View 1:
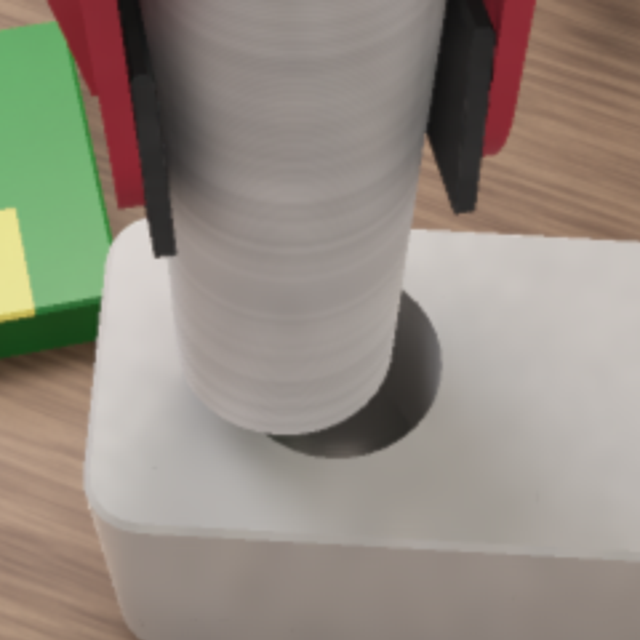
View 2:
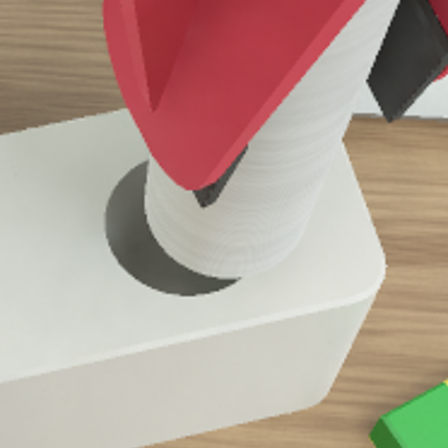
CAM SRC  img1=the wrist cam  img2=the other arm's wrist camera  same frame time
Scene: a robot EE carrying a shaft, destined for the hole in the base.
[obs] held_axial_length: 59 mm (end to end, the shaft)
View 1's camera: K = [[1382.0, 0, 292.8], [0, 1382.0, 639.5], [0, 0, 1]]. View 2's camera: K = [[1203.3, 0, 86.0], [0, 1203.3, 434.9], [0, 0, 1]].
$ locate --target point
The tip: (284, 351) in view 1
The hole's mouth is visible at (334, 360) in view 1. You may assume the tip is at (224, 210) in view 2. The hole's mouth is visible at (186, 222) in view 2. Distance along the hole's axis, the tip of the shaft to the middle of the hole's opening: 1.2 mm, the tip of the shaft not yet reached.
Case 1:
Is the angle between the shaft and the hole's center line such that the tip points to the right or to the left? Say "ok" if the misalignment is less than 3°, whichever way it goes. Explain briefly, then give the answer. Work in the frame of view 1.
Tip at (284, 351)
30 mm back along its center line: (289, 142)
If it were straight, that would be at (289, 162)
The difference has a component of 1.6 px to the left
At about 12.56 px/mm, that's 1.6 / 12.56 = 0.1 mm
Its top leans asin(0.1 / 30) = 0° that way
Answer: ok
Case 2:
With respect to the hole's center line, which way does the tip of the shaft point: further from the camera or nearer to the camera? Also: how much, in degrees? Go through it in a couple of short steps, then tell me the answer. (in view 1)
If it were straight, the shaft would be seen about 29° from end-on
It's seen about 33° from end-on
Its top leans 33 - 29 = 4° further from the camera, so its tip points nearer to the camera
Answer: nearer, 4°
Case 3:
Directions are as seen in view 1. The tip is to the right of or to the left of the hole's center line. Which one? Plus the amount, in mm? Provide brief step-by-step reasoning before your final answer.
Tip at (284, 351), hole at (334, 360)
Gap along the axis ≈ 1.2 mm
Pushed straight in, it lands at (284, 356)
Its miss has a component of 50.9 px to the left
Scale that way ≈ 9.91 px/mm
Offset = 50.9 / 9.91 = 5.1 mm
Answer: left, 5.1 mm
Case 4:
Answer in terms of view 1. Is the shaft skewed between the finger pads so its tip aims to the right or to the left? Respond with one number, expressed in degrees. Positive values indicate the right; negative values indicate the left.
-1
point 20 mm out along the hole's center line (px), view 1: (346, 247)
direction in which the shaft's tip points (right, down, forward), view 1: [-0.02, 0.36, 0.93]
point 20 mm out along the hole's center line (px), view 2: (198, 135)
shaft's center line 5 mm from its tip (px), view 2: (229, 191)
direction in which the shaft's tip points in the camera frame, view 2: [-0.01, 0.28, 0.96]
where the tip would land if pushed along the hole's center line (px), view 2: (223, 214)
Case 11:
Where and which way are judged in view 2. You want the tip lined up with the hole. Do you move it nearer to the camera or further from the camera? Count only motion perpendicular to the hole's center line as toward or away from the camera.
nearer
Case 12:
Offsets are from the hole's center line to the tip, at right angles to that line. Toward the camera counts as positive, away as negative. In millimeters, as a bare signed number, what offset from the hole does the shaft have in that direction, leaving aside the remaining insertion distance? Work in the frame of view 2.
-2.0
